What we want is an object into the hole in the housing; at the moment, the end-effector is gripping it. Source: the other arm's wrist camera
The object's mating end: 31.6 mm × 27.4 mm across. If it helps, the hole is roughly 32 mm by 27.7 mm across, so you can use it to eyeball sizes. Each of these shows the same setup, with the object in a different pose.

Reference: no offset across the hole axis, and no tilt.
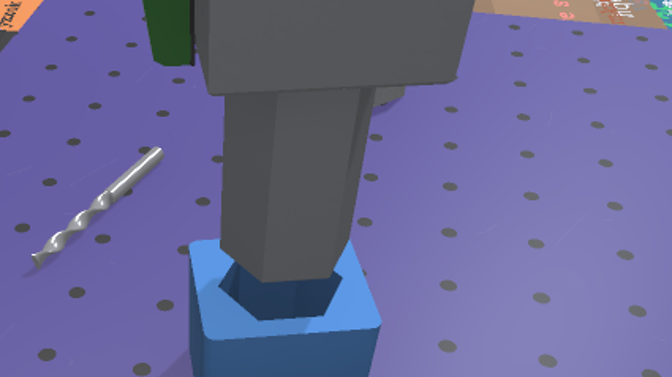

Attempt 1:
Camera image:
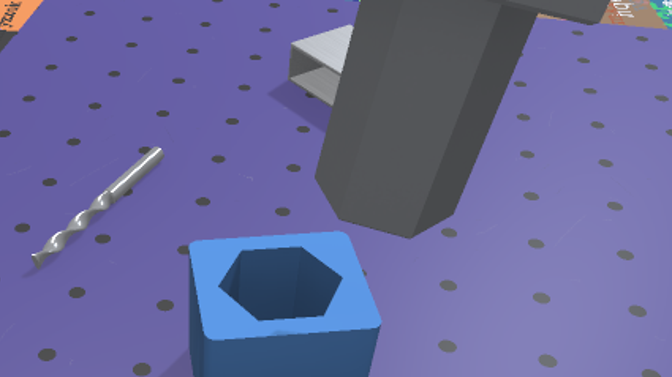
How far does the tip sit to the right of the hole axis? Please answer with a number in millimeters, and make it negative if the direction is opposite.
20.5
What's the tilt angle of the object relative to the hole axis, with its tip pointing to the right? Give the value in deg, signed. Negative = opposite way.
-6.5
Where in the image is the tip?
[382, 198]

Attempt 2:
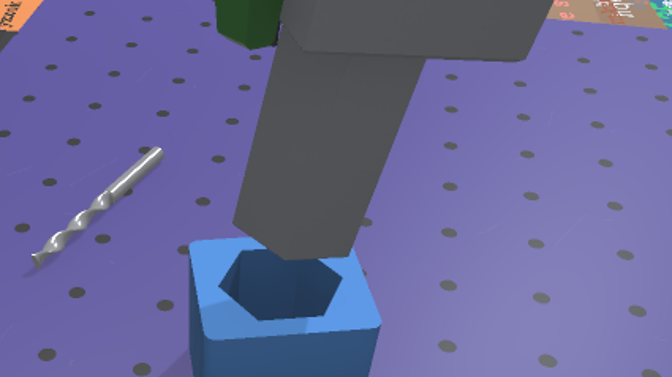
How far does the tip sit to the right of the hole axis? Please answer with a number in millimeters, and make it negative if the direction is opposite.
1.7
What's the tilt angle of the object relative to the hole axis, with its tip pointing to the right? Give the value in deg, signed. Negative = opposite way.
-9.7
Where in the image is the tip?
[294, 223]

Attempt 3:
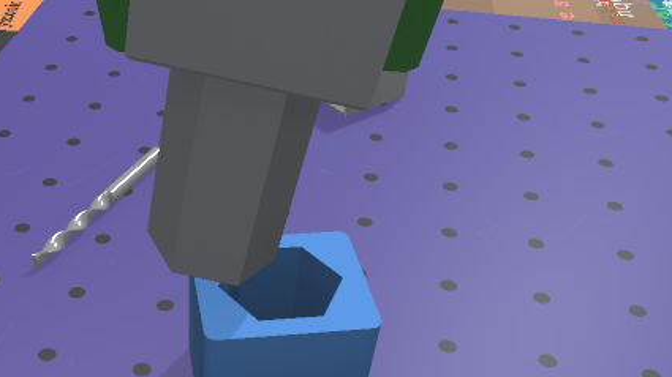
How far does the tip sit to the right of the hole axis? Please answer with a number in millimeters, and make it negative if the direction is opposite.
-17.7
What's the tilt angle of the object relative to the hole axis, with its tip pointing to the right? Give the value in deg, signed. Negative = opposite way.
-9.0
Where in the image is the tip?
[211, 247]

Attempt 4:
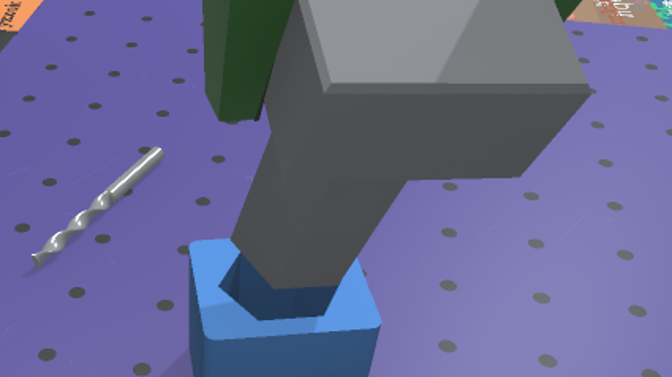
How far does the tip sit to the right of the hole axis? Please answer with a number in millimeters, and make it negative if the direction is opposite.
1.8
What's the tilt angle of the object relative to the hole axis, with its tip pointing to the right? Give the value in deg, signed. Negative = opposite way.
-12.8
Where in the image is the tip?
[293, 238]
